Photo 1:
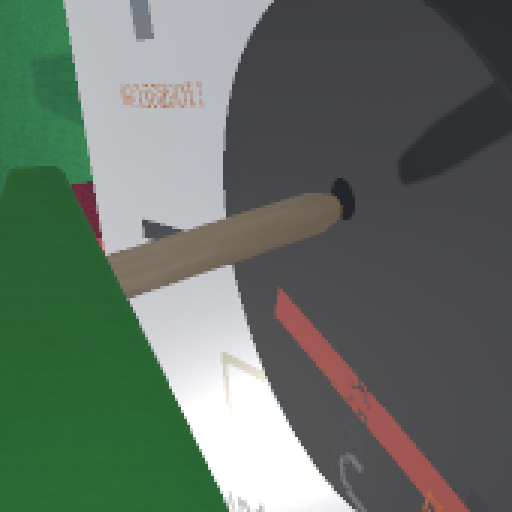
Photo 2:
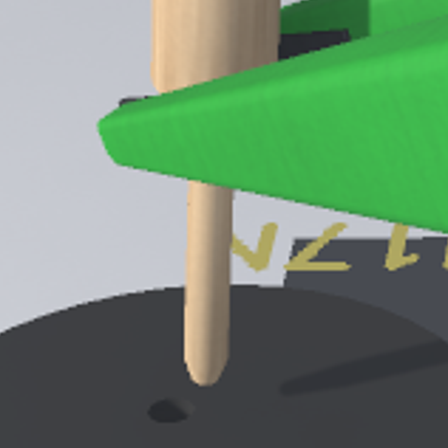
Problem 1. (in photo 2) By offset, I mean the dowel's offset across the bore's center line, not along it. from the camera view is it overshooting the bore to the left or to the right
to the right
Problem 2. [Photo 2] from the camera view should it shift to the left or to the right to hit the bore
to the left
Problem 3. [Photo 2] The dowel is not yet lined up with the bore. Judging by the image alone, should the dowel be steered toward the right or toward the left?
Toward the left
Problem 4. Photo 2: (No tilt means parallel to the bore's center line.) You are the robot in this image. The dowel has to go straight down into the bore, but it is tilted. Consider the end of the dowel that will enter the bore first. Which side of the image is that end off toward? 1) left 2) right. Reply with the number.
1
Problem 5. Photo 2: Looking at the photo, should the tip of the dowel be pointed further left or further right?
It should be pointed further right.
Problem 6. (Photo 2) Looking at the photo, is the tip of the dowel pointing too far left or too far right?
It's pointing too far left.
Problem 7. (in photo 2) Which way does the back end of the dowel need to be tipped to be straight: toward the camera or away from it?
The back end needs to be tipped away from the camera.
